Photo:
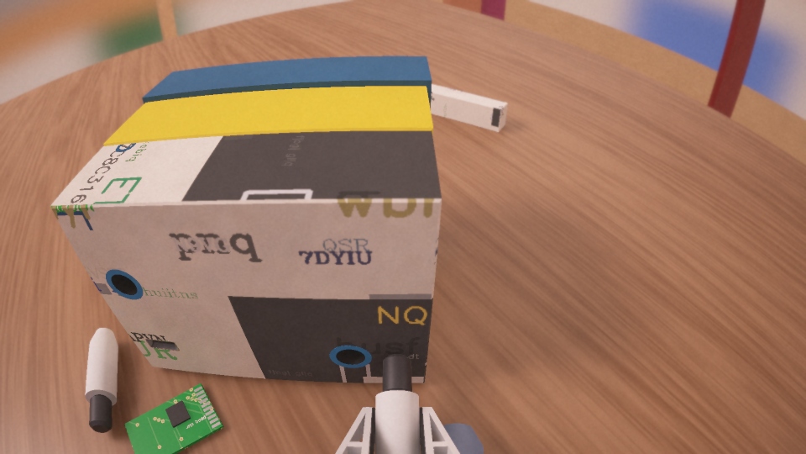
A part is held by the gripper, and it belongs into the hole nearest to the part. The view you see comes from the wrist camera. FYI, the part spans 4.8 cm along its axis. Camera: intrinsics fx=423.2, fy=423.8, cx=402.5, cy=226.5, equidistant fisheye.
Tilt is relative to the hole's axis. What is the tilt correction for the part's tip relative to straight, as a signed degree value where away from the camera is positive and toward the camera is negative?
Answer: +8.3°

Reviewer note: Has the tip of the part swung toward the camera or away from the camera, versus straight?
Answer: The tip has swung 8.3° toward the camera.

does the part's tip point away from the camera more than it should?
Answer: no

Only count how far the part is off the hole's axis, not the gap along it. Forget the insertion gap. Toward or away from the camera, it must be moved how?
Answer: Away from the camera

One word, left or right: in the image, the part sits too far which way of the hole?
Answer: right

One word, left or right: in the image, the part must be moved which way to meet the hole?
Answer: left
